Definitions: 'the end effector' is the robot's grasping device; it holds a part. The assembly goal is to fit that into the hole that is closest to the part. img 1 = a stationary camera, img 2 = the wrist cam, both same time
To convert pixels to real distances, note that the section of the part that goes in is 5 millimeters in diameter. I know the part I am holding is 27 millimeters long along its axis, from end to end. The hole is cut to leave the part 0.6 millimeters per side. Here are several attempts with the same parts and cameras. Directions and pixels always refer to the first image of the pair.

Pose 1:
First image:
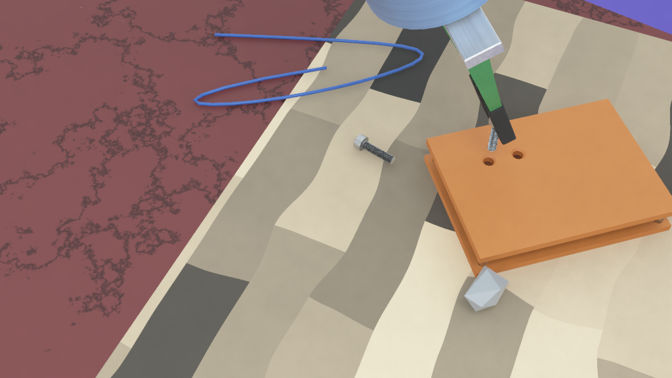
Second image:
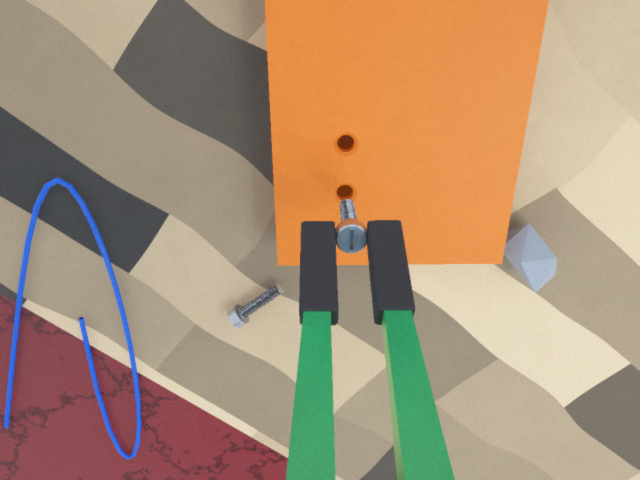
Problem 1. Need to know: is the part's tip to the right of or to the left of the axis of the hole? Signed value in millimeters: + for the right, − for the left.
0.0

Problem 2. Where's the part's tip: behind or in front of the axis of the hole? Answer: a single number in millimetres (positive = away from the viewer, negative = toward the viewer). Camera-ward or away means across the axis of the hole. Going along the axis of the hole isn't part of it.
0.0
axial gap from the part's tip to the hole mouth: 10.8 mm

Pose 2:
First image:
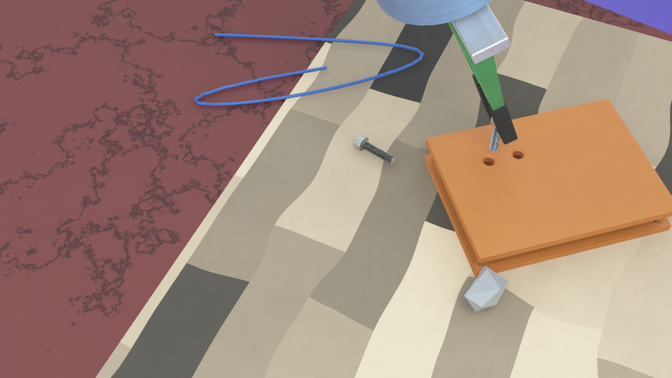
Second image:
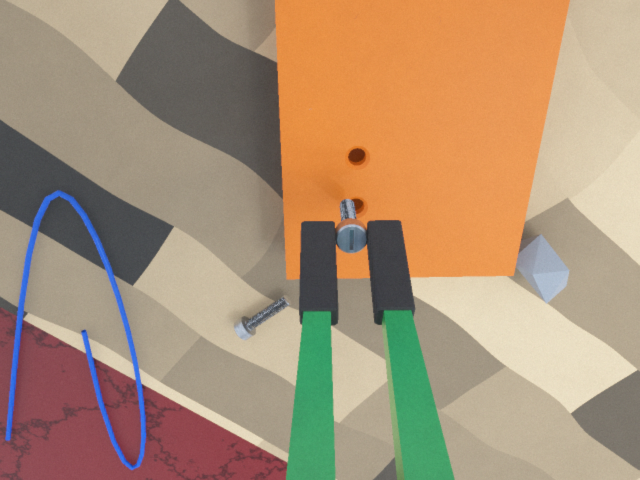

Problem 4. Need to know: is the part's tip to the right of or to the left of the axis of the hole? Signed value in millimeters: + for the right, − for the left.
0.8

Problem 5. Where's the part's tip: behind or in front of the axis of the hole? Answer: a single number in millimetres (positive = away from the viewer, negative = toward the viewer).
4.8
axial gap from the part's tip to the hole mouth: 5.0 mm
